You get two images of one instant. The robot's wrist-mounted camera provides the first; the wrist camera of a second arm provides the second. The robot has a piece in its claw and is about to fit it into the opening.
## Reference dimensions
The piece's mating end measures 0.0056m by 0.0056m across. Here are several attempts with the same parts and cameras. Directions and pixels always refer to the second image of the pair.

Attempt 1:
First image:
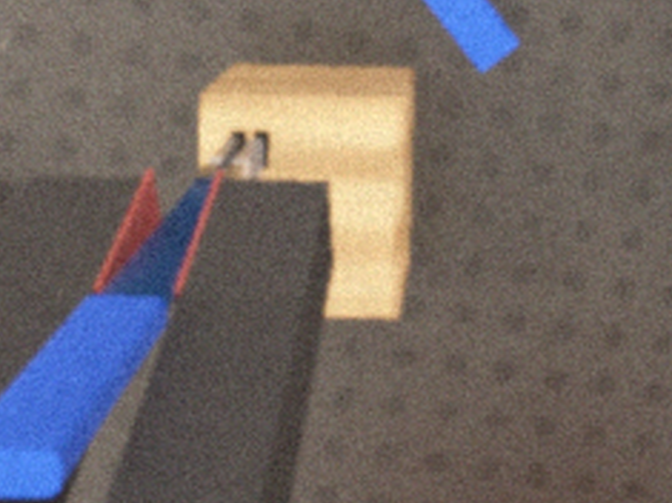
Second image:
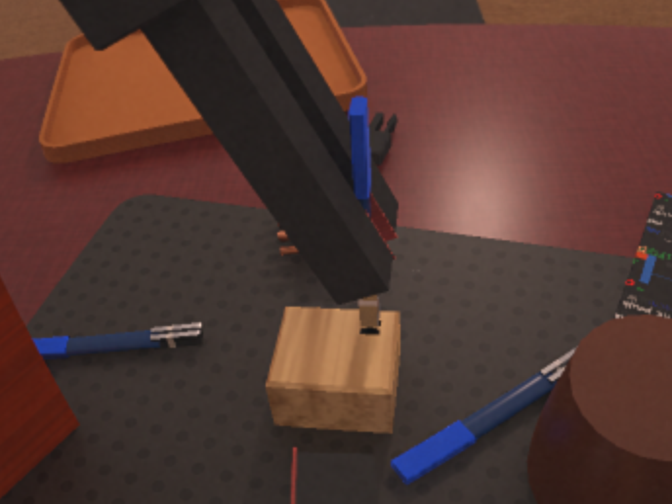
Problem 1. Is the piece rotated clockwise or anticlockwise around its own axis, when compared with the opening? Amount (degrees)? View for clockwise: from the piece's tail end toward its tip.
0°

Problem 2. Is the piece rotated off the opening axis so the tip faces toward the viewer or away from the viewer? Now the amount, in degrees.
0°

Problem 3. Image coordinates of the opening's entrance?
(370,327)

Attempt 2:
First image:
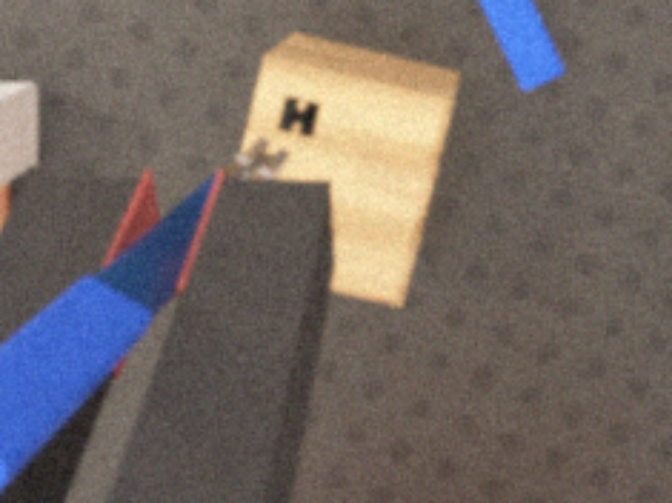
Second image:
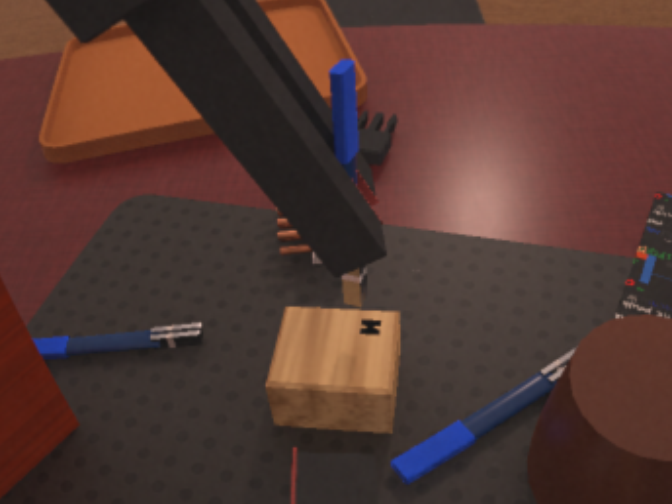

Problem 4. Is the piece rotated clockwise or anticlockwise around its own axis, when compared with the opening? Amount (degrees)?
Clockwise, 15°

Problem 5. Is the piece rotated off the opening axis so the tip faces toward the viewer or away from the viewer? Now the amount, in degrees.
Toward, 3°

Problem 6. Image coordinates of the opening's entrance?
(370,327)

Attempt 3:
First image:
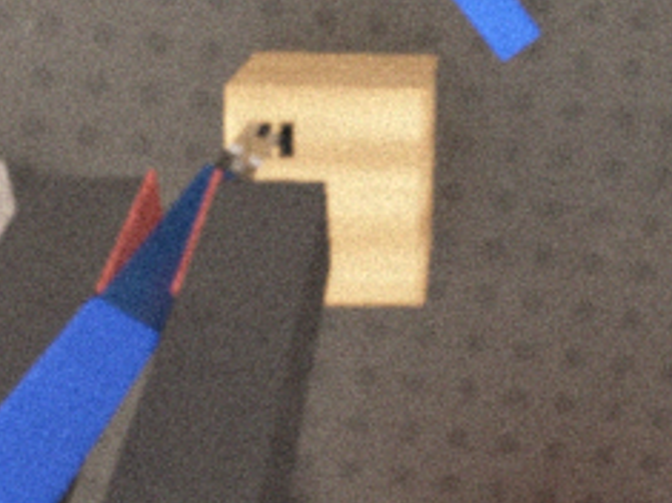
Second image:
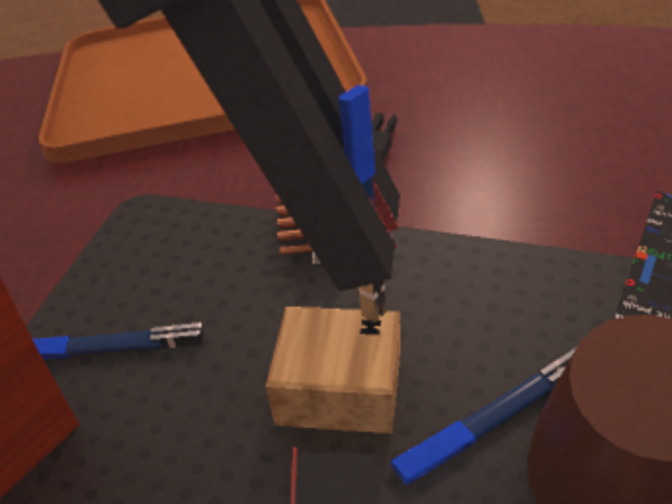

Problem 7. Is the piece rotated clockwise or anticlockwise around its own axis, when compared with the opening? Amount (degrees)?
Clockwise, 31°

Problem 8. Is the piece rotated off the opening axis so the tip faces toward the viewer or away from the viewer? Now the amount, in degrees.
Toward, 3°

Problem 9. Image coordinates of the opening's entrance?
(370,327)

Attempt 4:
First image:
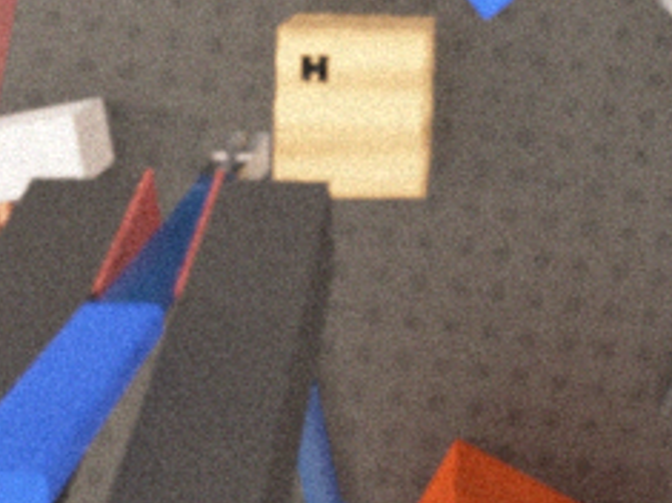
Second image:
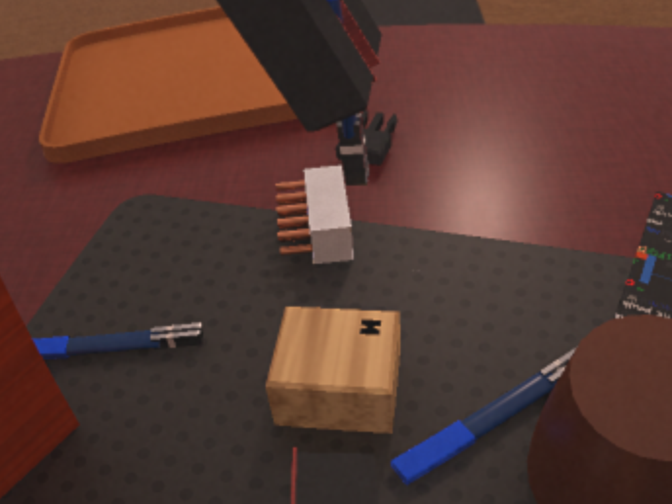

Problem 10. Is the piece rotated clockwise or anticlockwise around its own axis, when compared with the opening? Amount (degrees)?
0°

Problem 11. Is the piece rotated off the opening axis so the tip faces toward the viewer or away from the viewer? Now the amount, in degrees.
Toward, 2°

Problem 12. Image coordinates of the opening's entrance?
(370,327)
